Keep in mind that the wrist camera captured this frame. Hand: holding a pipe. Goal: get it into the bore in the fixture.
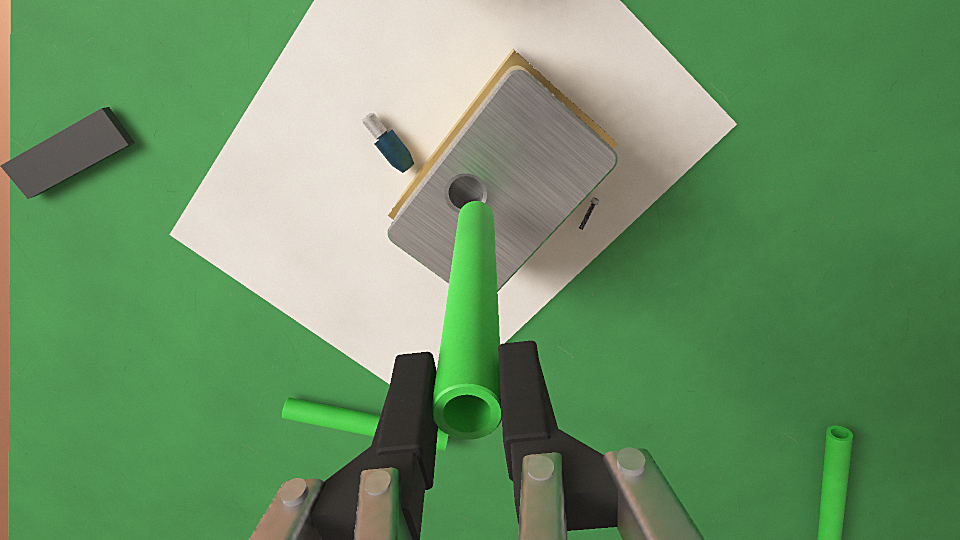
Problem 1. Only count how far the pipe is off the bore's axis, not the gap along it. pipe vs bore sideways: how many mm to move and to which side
6.7 mm, left
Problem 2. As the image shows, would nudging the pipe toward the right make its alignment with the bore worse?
Yes
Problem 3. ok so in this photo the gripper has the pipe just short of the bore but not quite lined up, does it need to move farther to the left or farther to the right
farther to the left
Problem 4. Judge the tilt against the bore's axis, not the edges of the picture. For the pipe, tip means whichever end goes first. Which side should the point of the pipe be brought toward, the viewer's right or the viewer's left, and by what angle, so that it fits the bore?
The viewer's right, 2°
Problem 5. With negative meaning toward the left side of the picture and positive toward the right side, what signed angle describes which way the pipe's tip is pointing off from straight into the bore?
-2°
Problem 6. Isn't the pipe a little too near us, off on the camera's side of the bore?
No
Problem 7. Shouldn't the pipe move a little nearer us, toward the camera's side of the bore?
Yes
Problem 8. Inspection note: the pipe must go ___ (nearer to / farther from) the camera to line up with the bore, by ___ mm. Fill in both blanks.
Nearer to, 4.6 mm
